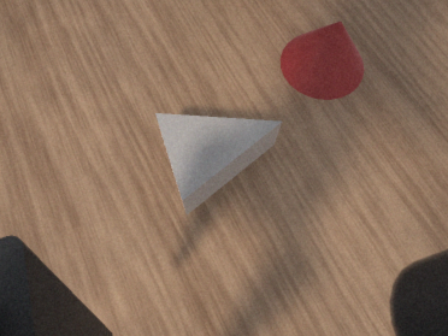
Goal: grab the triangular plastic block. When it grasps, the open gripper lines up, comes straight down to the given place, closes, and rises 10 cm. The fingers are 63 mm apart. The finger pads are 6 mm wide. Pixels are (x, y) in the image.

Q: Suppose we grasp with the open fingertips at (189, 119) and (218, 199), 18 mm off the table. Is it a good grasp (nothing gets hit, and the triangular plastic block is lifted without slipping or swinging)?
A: Yes
